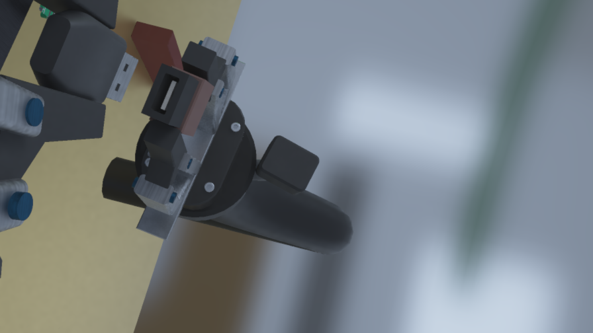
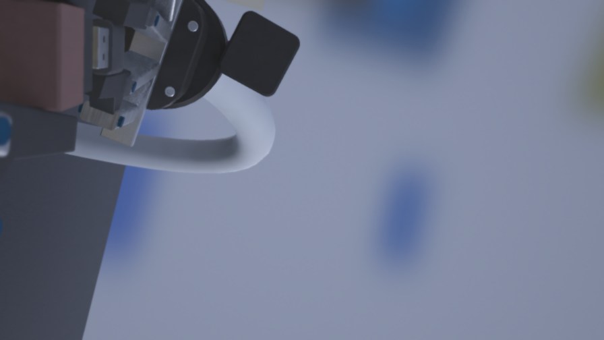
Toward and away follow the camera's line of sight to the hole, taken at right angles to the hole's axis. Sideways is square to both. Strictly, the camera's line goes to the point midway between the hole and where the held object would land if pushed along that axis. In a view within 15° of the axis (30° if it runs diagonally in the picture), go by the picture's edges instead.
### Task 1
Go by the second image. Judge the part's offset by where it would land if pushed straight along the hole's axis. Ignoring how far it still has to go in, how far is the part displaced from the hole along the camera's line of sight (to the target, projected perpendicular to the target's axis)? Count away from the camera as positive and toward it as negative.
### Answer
+2.4 mm
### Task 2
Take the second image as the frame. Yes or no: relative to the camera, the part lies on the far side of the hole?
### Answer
Yes
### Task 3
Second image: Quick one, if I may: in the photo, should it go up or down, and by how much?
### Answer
Down, 1.4 mm
